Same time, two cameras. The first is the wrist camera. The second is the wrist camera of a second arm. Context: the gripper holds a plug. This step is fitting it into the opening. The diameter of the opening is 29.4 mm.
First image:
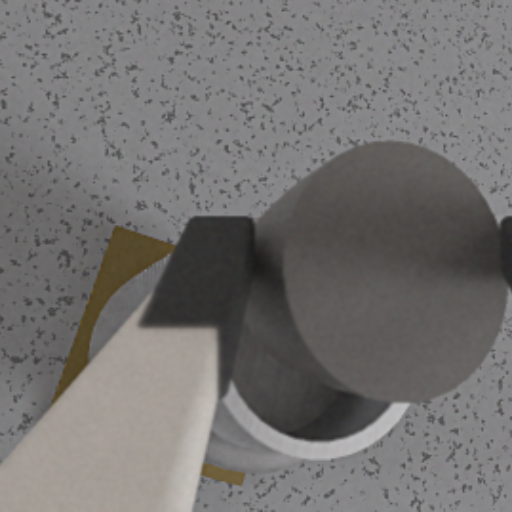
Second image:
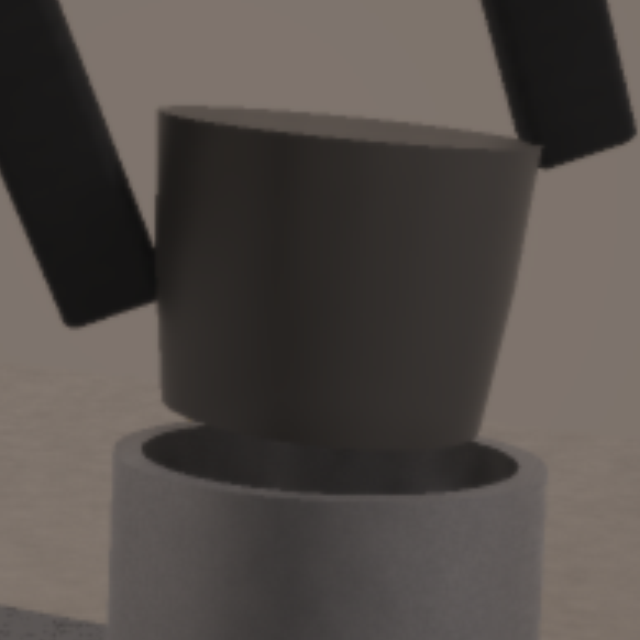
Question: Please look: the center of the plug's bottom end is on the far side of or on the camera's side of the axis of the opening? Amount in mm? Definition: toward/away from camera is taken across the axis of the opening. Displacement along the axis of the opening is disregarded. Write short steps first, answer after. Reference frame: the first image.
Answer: The first image: leading end at (323, 280), opening at (321, 330)
The second image: leading end at (319, 412), opening at (329, 454)
Let g be the gap along the axis, d the offset away from the first image's camera, and s the offset downward in the first image
s ≈ -6.6 mm
In the first image it looks 1.3 mm out along the axis: 0.36 g + 0.93 d + 0.06 s = 1.3
In the second image it looks 3.4 mm out along the axis: 0.98 g + 0.05 d - 0.18 s = 3.4
Solving: g = 2.2 mm, d = 1.0 mm
Answer: far side, 1.0 mm
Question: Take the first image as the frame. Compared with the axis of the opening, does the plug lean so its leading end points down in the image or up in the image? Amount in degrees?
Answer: up, 2 degrees
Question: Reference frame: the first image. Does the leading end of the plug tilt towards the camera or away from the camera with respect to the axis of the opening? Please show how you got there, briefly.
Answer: Leading end at (323, 280)
20 mm back along its center line: (389, 268)
If it were straight, that would be at (380, 263)
The difference has a component of 7.2 px away from the camera
At about 7.3 px/mm, that's 7.2 / 7.3 = 1.0 mm
Its rear end leans asin(1.0 / 20) = 3° that way, so its leading end points towards the camera
Answer: towards
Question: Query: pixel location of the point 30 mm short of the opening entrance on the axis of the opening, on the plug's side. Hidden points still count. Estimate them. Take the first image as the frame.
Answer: (414, 315)
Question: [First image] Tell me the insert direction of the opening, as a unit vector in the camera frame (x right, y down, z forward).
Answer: [-0.36, 0.33, 0.88]
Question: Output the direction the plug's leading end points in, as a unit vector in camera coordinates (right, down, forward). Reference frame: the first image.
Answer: [-0.41, 0.29, 0.86]
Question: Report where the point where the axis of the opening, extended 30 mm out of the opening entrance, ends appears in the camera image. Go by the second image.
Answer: (344, 69)
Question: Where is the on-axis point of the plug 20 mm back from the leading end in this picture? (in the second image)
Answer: (344, 168)
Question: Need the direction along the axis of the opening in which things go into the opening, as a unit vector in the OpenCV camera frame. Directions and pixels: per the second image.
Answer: [-0.04, 1.00, 0.07]
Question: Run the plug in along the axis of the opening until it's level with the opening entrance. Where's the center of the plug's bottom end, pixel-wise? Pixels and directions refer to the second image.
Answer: (318, 438)
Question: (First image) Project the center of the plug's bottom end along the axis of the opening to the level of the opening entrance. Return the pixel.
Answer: (317, 281)
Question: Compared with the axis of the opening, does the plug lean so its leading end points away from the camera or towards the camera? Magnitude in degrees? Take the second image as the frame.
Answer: away, 2 degrees
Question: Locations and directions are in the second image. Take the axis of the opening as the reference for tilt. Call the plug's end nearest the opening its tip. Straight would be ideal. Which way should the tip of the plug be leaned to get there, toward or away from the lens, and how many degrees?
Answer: Toward the lens, 2°
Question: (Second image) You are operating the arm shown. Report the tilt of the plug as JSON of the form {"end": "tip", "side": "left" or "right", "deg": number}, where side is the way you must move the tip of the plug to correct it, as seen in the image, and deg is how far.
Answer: {"end": "tip", "side": "right", "deg": 3}
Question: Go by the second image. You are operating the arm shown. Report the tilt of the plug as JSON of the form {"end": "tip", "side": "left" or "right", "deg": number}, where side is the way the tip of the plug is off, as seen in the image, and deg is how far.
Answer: {"end": "tip", "side": "left", "deg": 3}
